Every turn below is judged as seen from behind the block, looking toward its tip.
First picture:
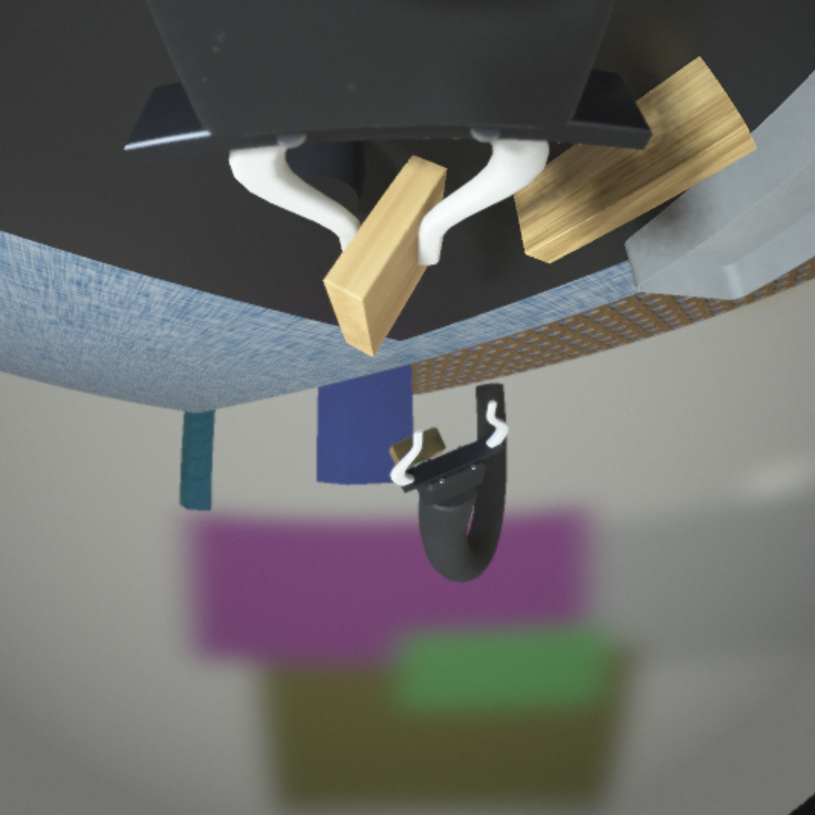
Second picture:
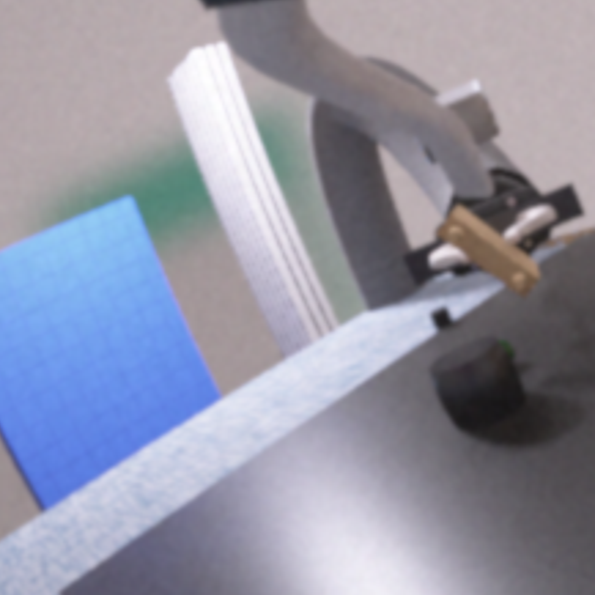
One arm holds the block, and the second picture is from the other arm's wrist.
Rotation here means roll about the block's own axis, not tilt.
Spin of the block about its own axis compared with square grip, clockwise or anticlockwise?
clockwise
